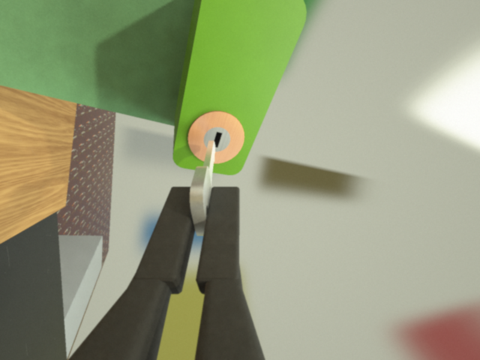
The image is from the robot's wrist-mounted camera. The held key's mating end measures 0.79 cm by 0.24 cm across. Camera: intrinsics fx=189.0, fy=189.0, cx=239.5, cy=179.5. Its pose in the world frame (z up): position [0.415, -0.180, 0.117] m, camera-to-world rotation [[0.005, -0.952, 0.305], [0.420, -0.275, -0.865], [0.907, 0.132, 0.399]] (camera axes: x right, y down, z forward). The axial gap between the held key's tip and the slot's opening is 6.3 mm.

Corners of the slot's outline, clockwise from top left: (216, 131), (222, 133), (217, 147), (212, 146)
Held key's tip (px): (212, 145)
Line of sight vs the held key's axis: 24.9 degrees

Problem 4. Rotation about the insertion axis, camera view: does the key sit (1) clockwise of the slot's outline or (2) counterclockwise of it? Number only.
2

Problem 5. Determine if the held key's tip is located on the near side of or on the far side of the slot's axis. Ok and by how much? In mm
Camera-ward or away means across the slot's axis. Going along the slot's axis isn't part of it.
Near side, 1 mm
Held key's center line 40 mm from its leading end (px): (203, 198)
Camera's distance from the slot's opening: 10.1 cm
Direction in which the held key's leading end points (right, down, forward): [-0.05, -0.57, 0.82]
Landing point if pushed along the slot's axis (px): (211, 140)

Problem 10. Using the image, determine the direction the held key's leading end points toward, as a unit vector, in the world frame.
[0.79, -0.58, 0.21]

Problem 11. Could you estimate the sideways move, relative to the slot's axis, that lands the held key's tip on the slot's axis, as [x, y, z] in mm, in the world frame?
[0.5, 0.7, 3.1]

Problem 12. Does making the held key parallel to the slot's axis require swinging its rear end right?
Yes
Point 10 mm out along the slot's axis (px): (220, 149)

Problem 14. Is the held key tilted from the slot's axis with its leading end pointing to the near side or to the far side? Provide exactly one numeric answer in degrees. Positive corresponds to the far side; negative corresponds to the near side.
6.4

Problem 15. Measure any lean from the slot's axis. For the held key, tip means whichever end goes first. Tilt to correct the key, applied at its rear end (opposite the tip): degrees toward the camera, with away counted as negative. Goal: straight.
-6.4°

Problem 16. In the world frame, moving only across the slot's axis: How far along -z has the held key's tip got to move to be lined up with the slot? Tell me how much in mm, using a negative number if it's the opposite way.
-3
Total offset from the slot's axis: 3 mm
